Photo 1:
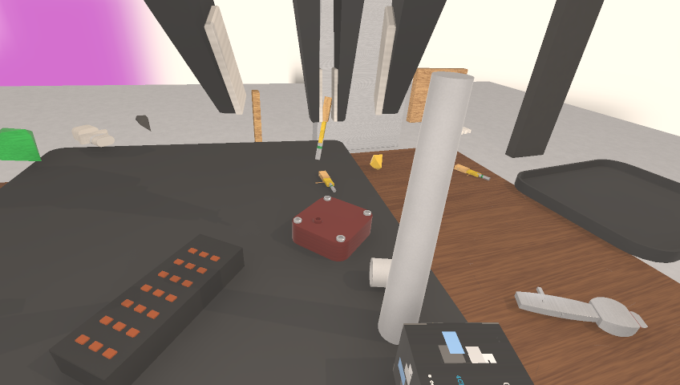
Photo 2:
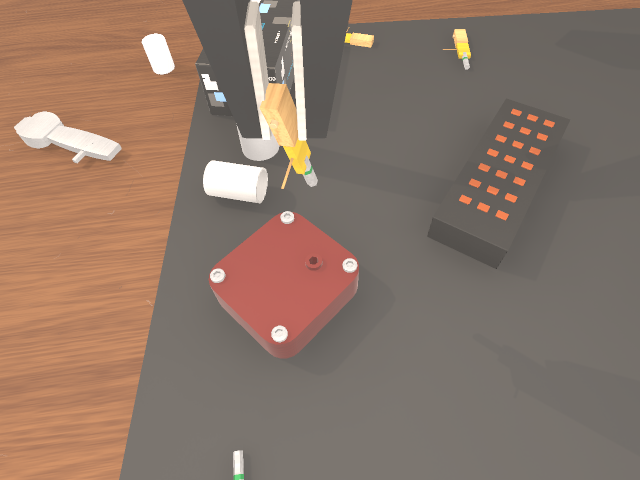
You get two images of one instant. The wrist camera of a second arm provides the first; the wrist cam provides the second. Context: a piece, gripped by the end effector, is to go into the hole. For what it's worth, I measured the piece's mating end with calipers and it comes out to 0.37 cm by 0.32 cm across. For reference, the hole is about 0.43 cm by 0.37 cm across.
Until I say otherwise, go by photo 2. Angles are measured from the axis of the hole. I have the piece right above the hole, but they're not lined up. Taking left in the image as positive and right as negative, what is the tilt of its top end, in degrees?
11°
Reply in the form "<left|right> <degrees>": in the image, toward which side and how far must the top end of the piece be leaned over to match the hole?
right 11
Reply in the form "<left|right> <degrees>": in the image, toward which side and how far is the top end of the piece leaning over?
left 11
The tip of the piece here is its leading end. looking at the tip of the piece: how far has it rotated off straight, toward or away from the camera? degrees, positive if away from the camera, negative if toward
+10°
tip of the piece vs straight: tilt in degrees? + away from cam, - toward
+10°
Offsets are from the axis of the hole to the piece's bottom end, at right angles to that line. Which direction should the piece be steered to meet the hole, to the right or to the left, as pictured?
It should be steered to the left.
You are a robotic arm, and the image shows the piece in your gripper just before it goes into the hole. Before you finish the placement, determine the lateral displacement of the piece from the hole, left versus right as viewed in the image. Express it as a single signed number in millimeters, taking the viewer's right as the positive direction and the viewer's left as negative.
+2 mm
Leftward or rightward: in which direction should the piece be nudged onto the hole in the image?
Leftward
